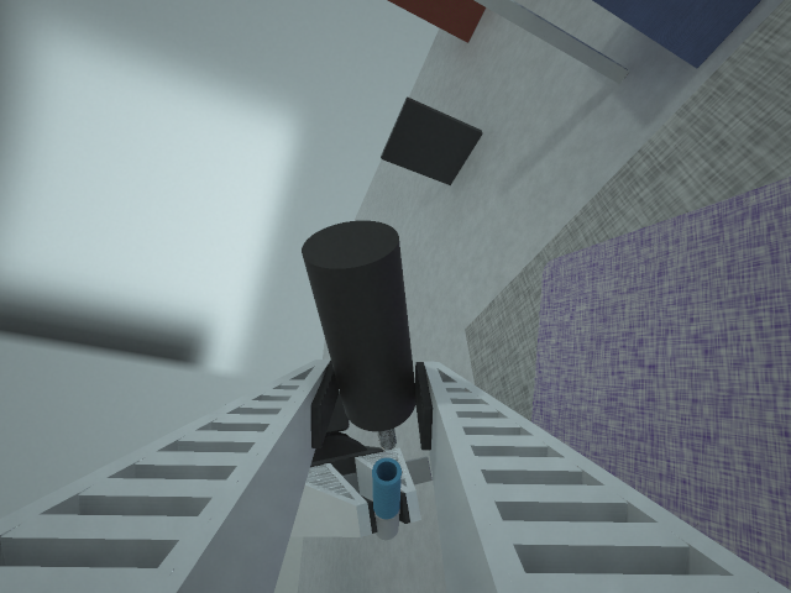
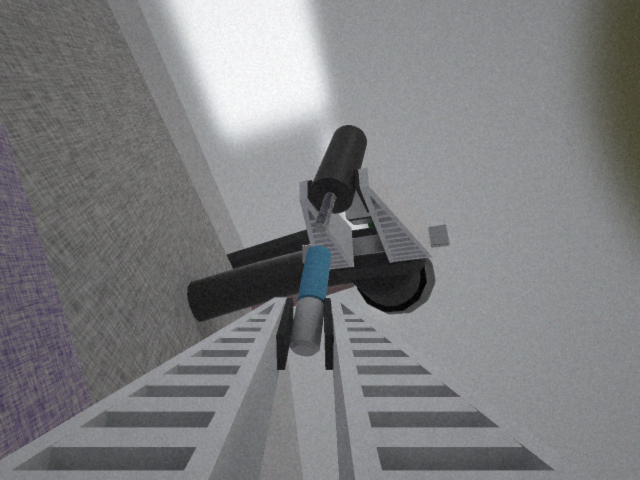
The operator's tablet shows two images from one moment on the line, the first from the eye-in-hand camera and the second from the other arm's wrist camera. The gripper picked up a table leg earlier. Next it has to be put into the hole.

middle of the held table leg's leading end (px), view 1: [388, 442]
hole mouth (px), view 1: [386, 471]
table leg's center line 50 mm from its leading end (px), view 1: [367, 335]
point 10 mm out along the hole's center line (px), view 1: [387, 454]
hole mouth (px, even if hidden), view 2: [318, 253]
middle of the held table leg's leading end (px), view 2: [319, 228]
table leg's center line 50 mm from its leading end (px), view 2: [340, 167]
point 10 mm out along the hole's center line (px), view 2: [321, 237]
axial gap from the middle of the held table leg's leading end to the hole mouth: 13.3 mm
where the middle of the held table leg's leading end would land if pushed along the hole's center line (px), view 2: [316, 250]
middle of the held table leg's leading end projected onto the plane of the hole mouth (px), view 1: [388, 464]
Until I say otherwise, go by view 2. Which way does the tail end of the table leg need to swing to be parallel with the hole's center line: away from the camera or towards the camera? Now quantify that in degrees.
away, 1°
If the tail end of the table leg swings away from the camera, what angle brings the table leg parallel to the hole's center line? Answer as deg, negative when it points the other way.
1
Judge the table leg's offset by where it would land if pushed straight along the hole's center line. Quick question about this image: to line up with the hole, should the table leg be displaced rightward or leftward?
It should be displaced rightward.
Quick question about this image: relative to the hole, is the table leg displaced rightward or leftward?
It's displaced leftward.
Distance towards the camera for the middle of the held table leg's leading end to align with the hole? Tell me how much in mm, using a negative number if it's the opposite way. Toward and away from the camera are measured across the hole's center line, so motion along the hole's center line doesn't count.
-2.0
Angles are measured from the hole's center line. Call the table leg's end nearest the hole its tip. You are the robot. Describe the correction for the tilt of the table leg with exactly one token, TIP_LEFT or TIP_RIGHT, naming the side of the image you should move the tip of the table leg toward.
TIP_RIGHT
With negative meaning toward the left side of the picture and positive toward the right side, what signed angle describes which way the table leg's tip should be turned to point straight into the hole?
+7°
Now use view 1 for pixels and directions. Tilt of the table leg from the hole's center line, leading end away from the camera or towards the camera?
away
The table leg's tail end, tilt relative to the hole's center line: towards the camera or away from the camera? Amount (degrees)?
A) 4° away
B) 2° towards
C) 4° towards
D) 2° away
B
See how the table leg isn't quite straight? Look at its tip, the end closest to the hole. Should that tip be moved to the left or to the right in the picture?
Left
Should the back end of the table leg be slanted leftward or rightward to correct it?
It should be slanted rightward.
